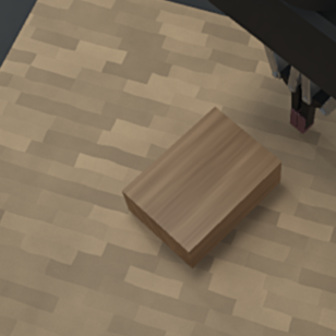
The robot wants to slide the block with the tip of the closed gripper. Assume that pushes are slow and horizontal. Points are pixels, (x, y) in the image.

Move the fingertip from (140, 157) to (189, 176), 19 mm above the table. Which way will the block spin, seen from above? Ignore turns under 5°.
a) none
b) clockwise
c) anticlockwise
a
